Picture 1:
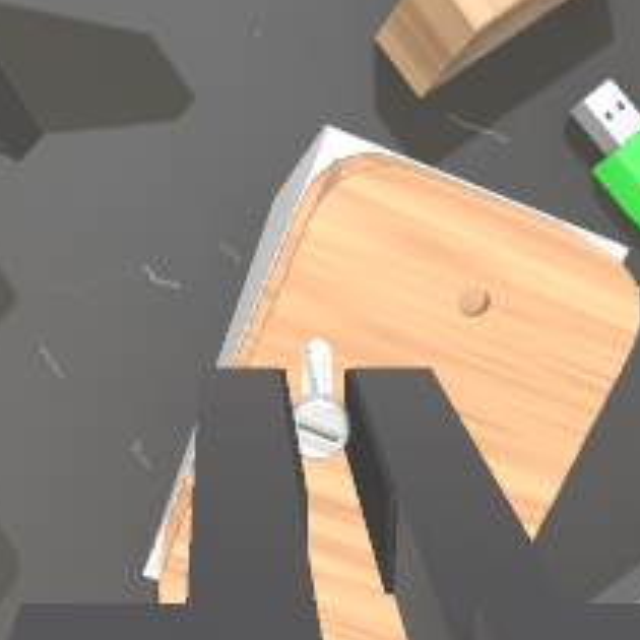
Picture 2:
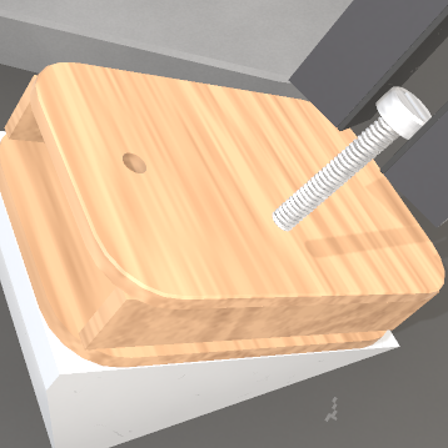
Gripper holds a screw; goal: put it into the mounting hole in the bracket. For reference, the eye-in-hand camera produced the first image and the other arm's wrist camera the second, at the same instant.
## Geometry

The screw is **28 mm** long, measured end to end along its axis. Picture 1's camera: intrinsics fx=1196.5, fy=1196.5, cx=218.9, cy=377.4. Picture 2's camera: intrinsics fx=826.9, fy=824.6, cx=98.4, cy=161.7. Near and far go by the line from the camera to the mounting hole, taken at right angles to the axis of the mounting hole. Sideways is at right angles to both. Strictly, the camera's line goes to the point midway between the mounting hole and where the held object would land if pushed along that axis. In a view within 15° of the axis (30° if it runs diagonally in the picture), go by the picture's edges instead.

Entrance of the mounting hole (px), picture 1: [474, 302]
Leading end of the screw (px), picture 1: [316, 352]
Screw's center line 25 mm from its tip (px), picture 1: [317, 423]
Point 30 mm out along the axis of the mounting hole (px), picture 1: [523, 359]
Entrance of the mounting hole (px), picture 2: [134, 163]
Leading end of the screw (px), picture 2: [280, 221]
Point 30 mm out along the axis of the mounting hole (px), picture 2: [231, 29]
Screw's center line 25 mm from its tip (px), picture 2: [399, 117]
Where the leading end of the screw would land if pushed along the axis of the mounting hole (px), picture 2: [243, 261]
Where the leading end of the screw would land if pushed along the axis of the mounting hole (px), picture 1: [311, 332]

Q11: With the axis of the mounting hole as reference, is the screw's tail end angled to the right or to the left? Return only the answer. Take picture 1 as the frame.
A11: Left
